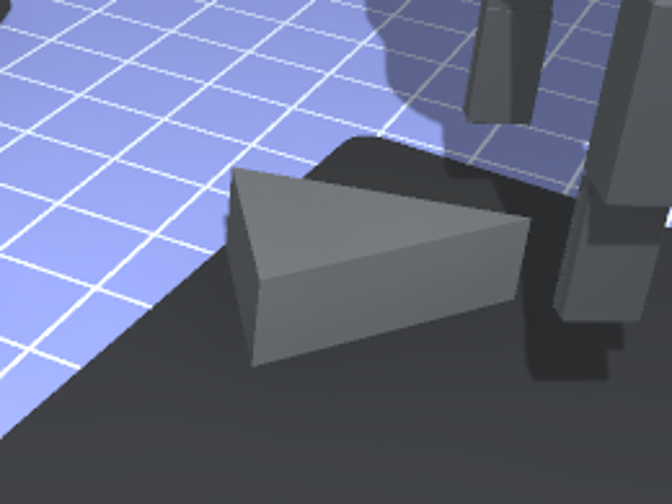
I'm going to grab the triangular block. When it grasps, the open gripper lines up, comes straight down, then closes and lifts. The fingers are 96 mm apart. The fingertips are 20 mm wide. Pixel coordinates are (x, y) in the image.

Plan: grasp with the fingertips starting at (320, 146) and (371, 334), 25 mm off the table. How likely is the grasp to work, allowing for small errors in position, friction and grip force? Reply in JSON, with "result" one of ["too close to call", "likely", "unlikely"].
{"result": "too close to call"}
